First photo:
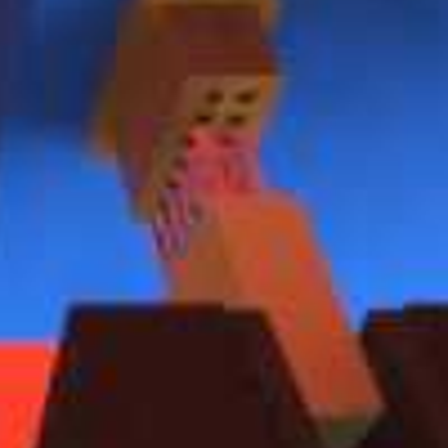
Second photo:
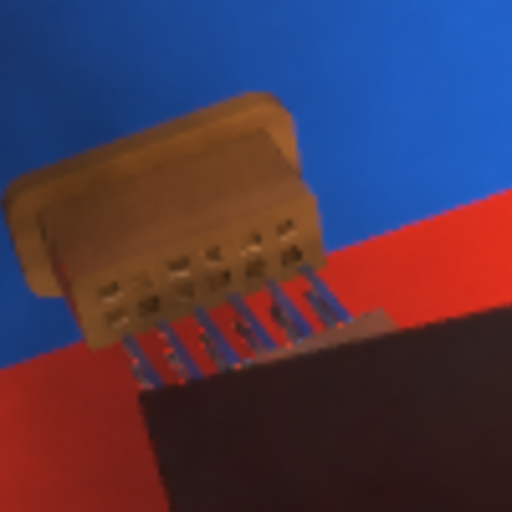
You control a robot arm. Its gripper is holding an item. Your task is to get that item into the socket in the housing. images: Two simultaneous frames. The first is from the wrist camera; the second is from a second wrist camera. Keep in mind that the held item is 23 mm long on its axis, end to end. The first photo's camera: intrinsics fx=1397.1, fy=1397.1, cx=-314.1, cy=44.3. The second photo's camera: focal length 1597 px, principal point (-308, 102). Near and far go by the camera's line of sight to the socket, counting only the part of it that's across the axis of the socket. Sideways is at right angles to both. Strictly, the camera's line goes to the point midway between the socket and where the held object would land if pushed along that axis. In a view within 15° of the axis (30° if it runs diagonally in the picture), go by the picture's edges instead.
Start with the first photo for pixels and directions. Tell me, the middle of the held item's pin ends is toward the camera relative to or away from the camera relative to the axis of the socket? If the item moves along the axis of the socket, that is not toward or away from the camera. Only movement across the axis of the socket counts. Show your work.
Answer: The first photo: tip at (192, 180), socket at (205, 154)
The second photo: tip at (218, 317), socket at (199, 274)
Let g be the gap along the axis, d the offset away from the first photo's camera, and s the offset to the right in the first photo
s ≈ -1.5 mm
In the first photo it looks 1.6 mm out along the axis: 0.79 g + 0.61 d + 0.01 s = 1.6
In the second photo it looks -0.4 mm across the axis (right is positive): 0.97 d - 0.23 s = -0.4
Solving: g = 2.6 mm, d = -0.8 mm
Answer: toward
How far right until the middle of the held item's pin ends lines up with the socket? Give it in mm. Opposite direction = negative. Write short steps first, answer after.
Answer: Tip at (192, 180), socket at (205, 154)
Gap along the axis ≈ 2.7 mm
Pushed straight in, it lands at (183, 153)
Its miss has a component of 20.8 px left
Scale that way ≈ 13.62 px/mm
Offset = 20.8 / 13.62 = 1.5 mm
Answer: 1.5
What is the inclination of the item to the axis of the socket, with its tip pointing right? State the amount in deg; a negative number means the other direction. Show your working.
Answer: Tip at (192, 180)
10 mm back along its center line: (231, 294)
If it were straight, that would be at (228, 290)
The difference has a component of 1.5 px right
At about 14.83 px/mm, that's 1.5 / 14.83 = 0.1 mm
Its rear end leans asin(0.1 / 10) = 1° that way, so its tip points left
Answer: -1
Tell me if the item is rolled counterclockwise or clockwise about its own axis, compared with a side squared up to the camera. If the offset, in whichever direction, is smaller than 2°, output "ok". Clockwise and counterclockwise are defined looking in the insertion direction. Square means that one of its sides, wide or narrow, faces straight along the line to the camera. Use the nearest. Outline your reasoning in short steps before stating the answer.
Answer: Across its tip, its midline runs from (171, 181) to (214, 180)
Square to the camera, that would run from (170, 186) to (214, 174)
So it's rolled about 25° clockwise
Answer: clockwise
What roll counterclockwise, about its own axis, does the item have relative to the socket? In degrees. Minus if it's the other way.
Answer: 0
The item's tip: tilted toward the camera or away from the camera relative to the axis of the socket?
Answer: toward
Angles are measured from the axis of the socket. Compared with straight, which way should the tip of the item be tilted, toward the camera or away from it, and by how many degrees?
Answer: Away from the camera, 3°
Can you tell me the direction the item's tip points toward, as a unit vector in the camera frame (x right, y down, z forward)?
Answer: [-0.03, -0.74, 0.67]
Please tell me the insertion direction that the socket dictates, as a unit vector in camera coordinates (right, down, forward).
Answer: [0.00, -0.71, 0.71]
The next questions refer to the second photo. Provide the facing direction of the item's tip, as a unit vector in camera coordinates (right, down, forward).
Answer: [-0.17, -0.51, 0.84]
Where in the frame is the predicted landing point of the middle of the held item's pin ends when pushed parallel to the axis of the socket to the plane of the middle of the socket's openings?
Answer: (203, 291)
